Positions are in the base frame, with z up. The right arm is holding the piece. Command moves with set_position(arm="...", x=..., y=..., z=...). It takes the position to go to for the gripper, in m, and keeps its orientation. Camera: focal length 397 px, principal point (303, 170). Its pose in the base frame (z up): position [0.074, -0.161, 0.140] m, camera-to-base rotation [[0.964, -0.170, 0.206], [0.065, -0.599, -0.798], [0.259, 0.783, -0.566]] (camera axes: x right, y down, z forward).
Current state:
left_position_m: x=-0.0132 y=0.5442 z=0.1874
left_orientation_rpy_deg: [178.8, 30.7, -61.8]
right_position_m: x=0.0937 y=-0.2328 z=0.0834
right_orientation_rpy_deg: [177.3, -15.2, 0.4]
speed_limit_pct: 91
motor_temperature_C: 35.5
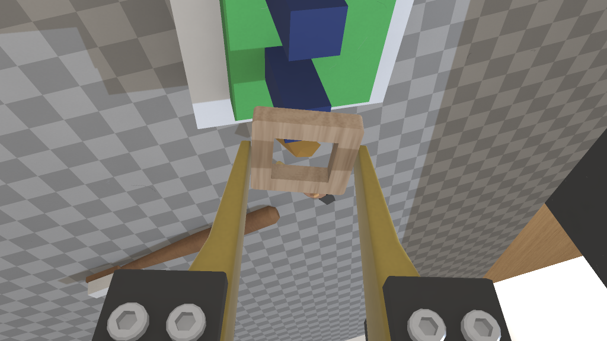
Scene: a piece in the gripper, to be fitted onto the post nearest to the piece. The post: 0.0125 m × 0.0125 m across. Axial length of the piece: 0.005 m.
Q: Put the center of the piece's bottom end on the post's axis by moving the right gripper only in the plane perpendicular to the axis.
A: set_position(arm="right", x=0.0991, y=-0.2403, z=0.0834)
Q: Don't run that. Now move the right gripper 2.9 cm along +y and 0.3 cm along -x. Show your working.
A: Now at x=0.0937 y=-0.2328 z=0.0834
Move by x=-0.0030 y=0.0290 z=0.0000
x: 0.0937 - 0.0030 = 0.0907
y: -0.2328 + 0.0290 = -0.2038
z: 0.0834 + 0.0000 = 0.0834
=> set_position(arm="right", x=0.0907, y=-0.2038, z=0.0834)
